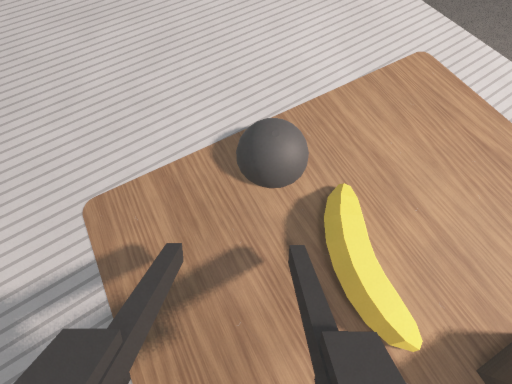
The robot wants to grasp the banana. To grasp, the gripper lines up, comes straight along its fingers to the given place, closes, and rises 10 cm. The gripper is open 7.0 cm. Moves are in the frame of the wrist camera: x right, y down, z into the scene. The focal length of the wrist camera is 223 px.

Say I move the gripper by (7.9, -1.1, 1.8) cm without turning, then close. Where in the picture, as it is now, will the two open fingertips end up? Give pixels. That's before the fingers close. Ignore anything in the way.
(297, 229) and (390, 231)

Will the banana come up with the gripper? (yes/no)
yes
